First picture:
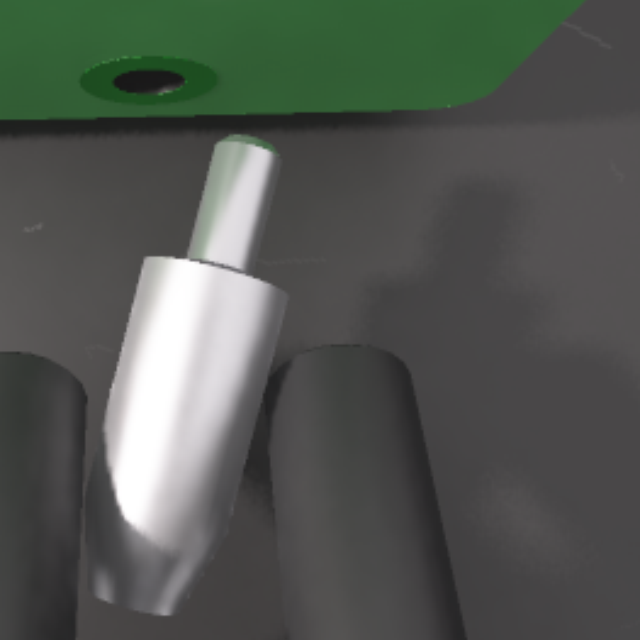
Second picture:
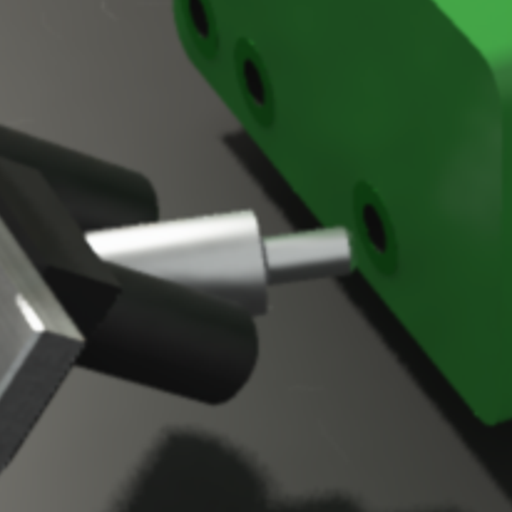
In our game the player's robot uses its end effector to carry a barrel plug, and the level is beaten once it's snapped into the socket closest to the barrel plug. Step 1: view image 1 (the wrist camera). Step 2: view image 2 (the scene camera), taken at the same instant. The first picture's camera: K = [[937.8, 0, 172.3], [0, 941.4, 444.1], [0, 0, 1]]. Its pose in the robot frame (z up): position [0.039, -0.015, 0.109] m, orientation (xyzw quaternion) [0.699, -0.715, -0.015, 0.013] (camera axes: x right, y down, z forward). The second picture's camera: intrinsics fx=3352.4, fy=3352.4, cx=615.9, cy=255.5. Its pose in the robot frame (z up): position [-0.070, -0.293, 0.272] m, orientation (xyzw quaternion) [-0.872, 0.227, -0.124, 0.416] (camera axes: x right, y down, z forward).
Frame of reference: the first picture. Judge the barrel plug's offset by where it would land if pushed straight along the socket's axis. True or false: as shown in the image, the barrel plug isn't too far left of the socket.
True
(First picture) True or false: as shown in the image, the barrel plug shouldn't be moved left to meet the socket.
False
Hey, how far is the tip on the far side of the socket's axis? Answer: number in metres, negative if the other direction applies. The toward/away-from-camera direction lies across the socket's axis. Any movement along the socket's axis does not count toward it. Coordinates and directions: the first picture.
-0.0048
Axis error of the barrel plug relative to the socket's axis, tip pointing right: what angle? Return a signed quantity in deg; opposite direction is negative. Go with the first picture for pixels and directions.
16
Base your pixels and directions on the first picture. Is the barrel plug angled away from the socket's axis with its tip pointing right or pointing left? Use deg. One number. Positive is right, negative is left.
16
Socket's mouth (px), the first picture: (149, 81)
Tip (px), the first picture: (251, 143)
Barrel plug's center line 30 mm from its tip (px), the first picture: (157, 506)
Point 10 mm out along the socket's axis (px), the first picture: (151, 200)
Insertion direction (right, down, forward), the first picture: [-0.02, -1.00, -0.04]
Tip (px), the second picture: (353, 249)
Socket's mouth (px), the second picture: (375, 228)
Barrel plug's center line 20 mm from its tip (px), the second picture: (179, 273)
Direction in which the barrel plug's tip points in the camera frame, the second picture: [0.97, -0.14, 0.20]
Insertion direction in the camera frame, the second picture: [0.87, -0.29, 0.41]
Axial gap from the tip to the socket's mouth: 0.0068 m
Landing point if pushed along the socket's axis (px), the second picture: (406, 232)
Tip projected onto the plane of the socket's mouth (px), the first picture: (249, 57)
